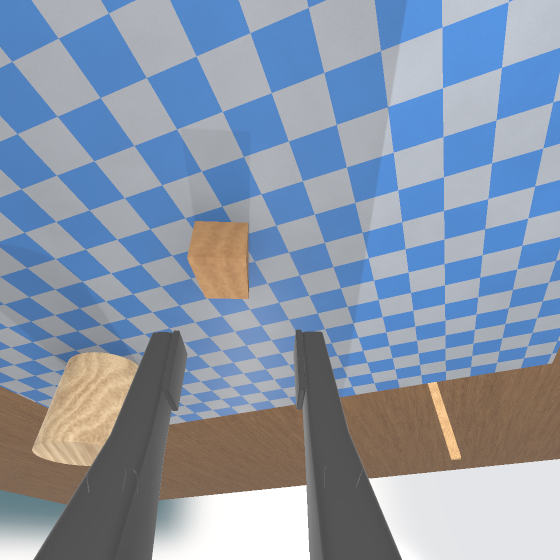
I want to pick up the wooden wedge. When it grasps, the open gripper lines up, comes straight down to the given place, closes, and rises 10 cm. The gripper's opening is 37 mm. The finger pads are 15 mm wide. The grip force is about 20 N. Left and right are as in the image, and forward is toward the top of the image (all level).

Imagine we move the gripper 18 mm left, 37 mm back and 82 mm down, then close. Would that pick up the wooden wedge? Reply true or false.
true

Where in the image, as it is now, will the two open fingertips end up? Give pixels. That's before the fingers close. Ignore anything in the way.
(187, 252) and (253, 252)

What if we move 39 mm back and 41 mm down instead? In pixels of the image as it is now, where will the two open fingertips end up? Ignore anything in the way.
(213, 312) and (288, 312)

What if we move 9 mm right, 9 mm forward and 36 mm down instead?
(217, 246) and (313, 246)

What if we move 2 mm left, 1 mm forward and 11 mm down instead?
(181, 313) and (286, 312)

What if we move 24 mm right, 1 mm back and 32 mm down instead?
(256, 272) and (349, 271)
